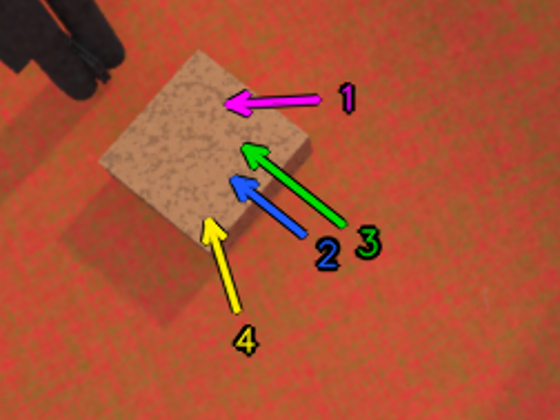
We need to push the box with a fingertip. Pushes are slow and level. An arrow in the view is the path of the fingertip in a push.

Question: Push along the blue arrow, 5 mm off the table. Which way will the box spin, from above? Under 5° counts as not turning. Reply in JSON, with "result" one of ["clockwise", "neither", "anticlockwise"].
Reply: {"result": "neither"}
